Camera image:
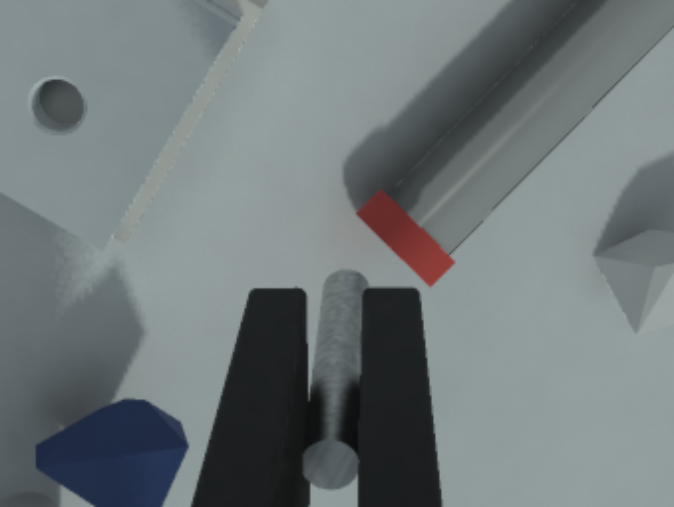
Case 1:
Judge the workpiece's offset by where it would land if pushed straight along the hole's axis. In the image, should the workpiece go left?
Yes
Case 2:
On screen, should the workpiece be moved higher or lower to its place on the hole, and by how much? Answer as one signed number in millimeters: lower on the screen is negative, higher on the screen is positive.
+19 mm
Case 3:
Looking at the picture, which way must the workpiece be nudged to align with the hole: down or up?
Up
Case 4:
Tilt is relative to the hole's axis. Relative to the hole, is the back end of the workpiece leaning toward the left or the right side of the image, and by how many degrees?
Toward the left side, 2 degrees
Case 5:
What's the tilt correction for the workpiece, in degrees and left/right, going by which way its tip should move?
2° left
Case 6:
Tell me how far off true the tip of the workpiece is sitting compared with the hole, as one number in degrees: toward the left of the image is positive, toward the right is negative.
-2°
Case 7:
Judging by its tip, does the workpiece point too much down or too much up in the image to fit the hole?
up
